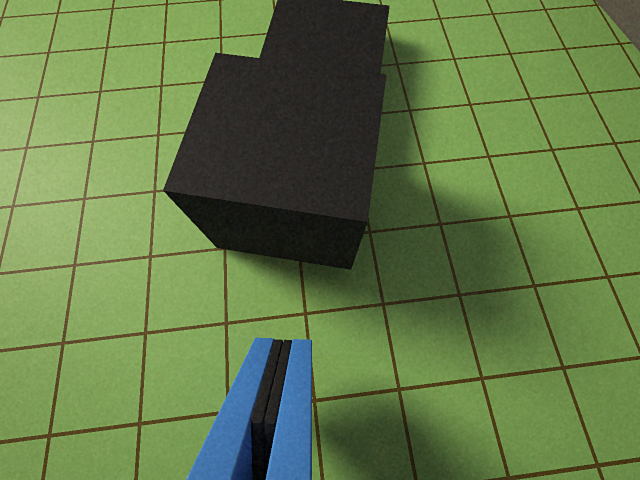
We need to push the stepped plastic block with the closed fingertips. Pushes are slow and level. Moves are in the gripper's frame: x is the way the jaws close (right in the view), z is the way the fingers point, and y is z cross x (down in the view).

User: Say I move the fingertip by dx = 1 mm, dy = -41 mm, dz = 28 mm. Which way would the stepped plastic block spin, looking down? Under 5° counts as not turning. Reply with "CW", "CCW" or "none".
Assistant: none
